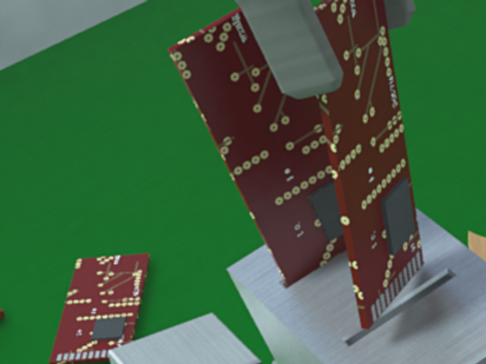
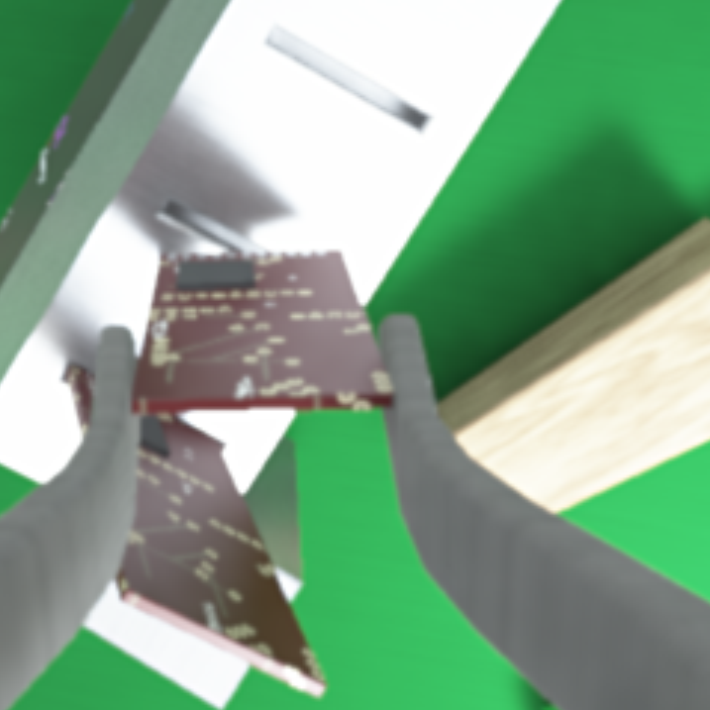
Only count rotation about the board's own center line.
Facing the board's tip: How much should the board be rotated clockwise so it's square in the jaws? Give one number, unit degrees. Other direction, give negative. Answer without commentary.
0

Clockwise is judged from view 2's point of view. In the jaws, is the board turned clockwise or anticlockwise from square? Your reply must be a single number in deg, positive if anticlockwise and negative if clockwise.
0
